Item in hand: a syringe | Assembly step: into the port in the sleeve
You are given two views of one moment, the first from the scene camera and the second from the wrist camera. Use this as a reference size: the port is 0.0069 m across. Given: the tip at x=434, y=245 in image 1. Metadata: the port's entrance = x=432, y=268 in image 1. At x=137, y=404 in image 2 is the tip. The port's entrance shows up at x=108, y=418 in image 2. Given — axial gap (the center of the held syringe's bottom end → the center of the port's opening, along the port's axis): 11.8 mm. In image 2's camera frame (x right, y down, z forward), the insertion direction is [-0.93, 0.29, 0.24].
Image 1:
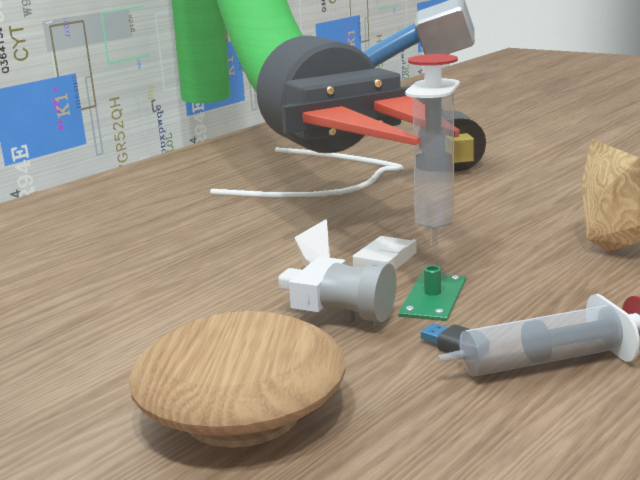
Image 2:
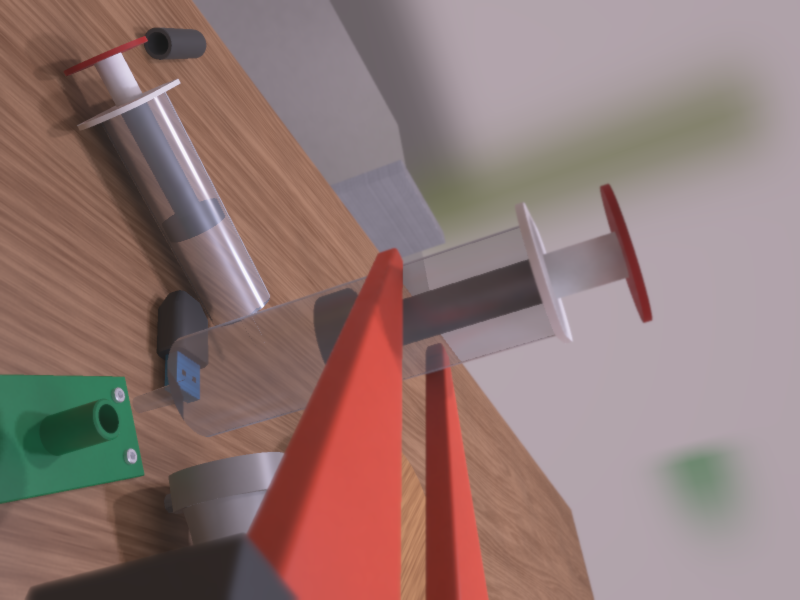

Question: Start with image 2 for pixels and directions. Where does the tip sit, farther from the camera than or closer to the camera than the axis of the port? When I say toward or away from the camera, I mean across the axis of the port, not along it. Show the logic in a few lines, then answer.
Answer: Image 2: tip at x=137, y=404, port at x=108, y=418
Image 1: tip at x=434, y=245, port at x=432, y=268
Let g be the gap along the axis, d the offset away from image 2's camera, and s the offset downward in image 2
s ≈ -1.0 mm
In image 2 it looks 6.4 mm out along the axis: 0.81 g + 0.59 d = 6.4
In image 1 it looks 13.0 mm out along the axis: 0.92 g - 0.39 d + 0.02 s = 13.0
Solving: g = 11.9 mm, d = -5.4 mm
Final answer: Closer
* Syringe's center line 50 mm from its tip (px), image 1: x=433, y=161
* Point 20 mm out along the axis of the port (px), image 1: x=432, y=235
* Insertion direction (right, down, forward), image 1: [0.06, 0.93, 0.36]
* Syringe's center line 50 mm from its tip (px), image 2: x=347, y=339
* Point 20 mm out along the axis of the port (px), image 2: x=184, y=395
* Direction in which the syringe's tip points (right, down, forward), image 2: [-0.93, 0.29, 0.24]
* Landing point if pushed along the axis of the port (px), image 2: x=92, y=418
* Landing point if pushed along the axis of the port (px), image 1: x=434, y=264
